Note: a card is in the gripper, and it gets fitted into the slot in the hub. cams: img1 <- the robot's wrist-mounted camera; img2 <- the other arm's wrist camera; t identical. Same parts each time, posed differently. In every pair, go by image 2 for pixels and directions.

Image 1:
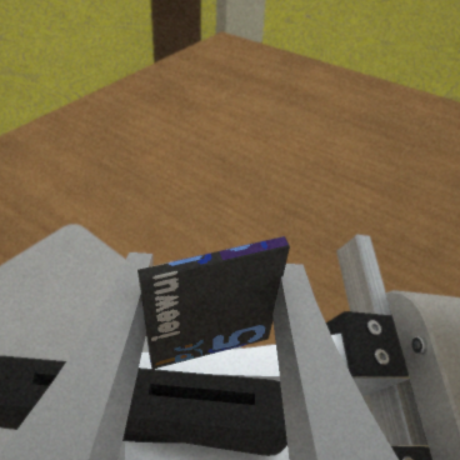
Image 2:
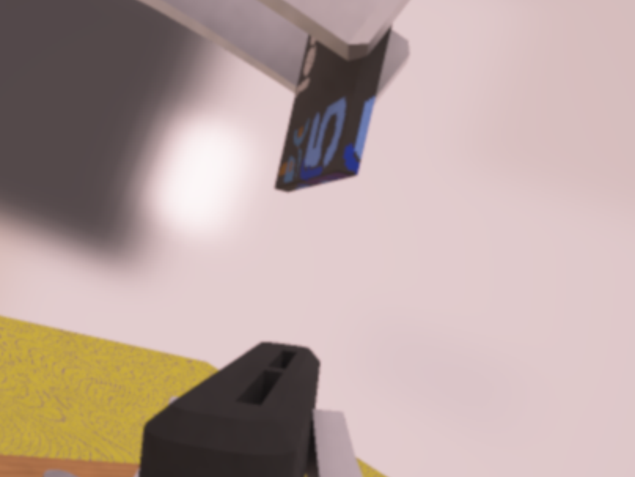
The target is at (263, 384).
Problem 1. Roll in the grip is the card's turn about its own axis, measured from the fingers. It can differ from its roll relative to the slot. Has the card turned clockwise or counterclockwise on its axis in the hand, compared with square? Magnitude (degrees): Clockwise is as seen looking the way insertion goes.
counterclockwise, 20.1 deg
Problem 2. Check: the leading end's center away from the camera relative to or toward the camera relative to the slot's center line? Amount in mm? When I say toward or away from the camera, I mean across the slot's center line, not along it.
toward, 1.8 mm
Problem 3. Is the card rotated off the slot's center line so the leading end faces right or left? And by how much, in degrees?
left, 6.5 deg
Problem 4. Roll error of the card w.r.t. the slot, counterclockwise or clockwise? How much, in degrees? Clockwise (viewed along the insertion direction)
counterclockwise, 20.1 deg
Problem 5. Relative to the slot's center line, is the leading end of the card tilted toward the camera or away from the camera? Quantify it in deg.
away, 1.1 deg
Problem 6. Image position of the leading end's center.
(308, 184)

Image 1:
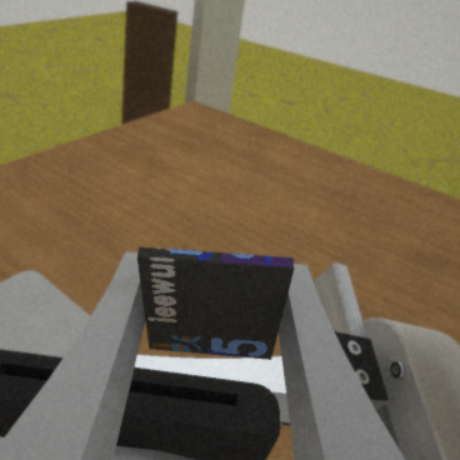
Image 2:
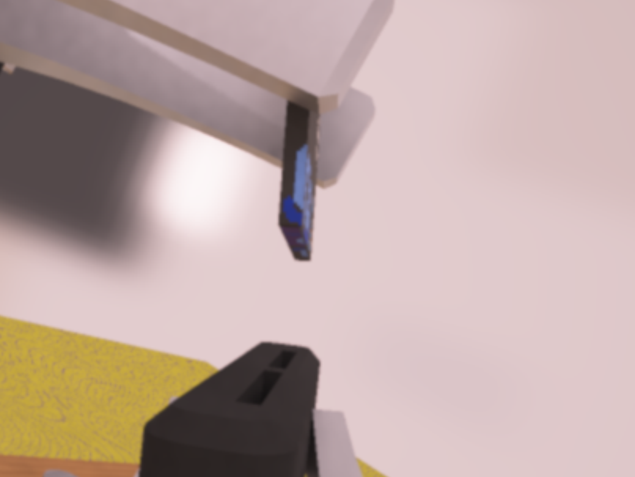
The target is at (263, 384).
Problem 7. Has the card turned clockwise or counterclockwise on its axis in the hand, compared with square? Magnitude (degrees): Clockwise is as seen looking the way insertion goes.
0.0 deg
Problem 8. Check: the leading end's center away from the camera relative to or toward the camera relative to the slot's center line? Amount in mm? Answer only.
toward, 4.5 mm
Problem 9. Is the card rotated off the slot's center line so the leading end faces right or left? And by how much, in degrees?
right, 2.1 deg
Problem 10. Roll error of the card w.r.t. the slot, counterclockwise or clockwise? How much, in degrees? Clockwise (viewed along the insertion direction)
counterclockwise, 0.1 deg
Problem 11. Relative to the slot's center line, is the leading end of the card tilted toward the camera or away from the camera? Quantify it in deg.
toward, 5.1 deg
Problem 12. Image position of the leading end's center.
(297, 247)

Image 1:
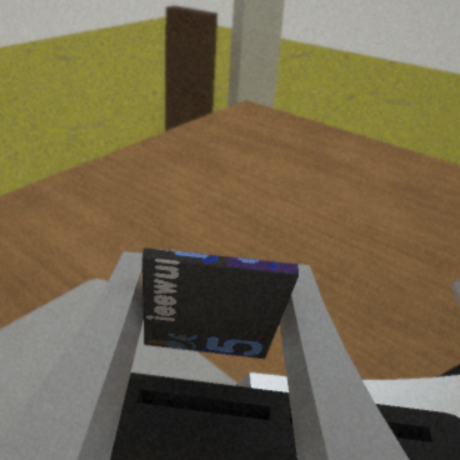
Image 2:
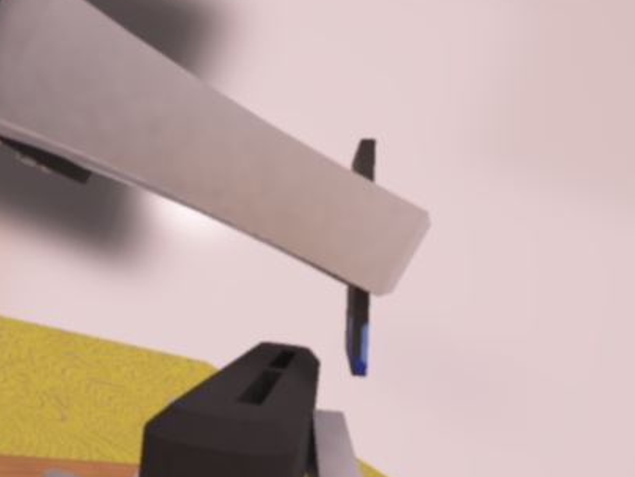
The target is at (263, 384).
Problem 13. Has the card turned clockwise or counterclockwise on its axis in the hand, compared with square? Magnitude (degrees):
clockwise, 0.1 deg
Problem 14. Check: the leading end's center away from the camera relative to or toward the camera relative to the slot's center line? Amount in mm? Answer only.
away, 28.5 mm
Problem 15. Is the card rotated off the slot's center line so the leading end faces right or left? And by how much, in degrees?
right, 4.1 deg
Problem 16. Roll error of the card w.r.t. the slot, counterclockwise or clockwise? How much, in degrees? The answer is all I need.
counterclockwise, 1.9 deg
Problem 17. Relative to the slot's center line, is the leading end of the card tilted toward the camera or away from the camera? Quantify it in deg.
away, 3.4 deg
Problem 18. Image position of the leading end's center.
(354, 361)

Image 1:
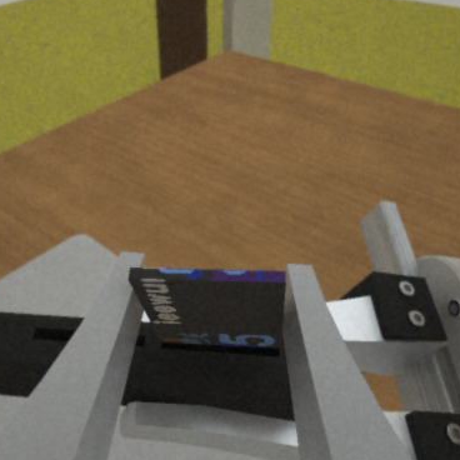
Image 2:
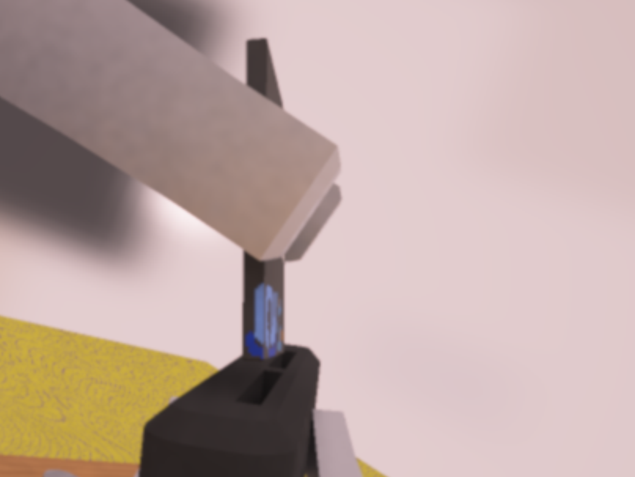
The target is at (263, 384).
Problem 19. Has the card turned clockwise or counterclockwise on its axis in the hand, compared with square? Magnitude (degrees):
counterclockwise, 0.5 deg
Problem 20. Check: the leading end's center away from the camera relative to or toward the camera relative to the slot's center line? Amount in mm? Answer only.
0.0 mm
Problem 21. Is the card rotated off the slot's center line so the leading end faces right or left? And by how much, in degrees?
right, 5.5 deg
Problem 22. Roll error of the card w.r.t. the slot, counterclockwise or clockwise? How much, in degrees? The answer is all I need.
0.0 deg
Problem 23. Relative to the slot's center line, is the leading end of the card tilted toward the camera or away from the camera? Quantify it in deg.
toward, 4.4 deg
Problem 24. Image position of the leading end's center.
(266, 356)

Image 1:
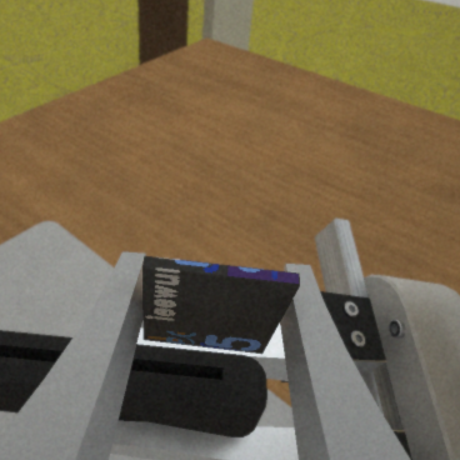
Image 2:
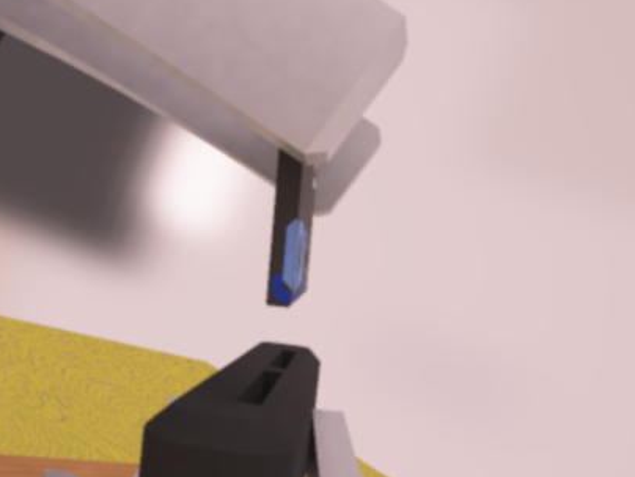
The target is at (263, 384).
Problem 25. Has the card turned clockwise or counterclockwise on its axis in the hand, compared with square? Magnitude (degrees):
clockwise, 0.1 deg
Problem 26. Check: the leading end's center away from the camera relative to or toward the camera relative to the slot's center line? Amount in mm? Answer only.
toward, 7.4 mm
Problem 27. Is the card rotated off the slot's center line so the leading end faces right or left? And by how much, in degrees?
right, 1.3 deg
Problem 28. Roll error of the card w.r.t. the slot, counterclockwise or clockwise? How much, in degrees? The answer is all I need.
0.0 deg
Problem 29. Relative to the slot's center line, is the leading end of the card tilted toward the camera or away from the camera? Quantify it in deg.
away, 2.6 deg
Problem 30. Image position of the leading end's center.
(289, 298)

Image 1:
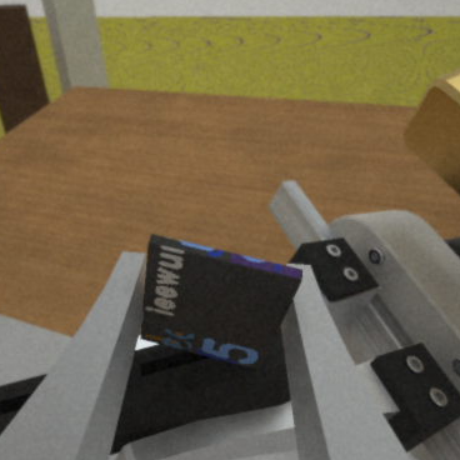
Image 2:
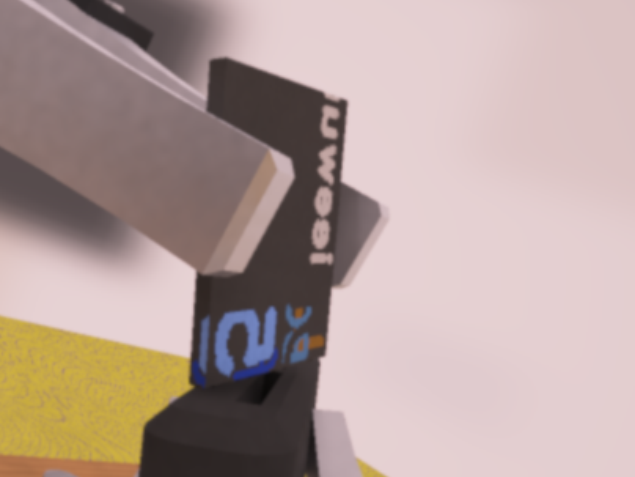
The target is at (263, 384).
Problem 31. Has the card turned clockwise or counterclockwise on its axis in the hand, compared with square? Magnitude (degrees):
clockwise, 6.9 deg
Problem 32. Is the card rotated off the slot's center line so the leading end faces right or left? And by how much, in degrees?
right, 1.7 deg
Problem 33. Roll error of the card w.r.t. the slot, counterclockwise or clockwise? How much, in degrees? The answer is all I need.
clockwise, 27.6 deg
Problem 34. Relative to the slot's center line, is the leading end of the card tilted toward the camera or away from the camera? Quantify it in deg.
away, 6.1 deg
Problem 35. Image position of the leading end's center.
(265, 369)
